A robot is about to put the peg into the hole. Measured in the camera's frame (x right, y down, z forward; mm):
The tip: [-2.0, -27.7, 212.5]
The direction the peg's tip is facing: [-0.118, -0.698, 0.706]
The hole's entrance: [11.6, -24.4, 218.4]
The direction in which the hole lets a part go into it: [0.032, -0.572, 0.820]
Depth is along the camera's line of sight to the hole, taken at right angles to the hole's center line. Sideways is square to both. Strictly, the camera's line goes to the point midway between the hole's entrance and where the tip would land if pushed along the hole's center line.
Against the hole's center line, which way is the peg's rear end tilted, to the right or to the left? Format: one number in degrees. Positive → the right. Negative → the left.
9
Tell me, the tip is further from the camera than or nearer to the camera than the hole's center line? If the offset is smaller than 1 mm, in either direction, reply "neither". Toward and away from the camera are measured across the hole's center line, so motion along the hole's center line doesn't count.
Nearer
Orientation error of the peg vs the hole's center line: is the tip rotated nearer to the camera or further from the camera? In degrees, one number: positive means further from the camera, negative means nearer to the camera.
-10
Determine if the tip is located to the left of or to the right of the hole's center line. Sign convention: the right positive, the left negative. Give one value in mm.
-13.6
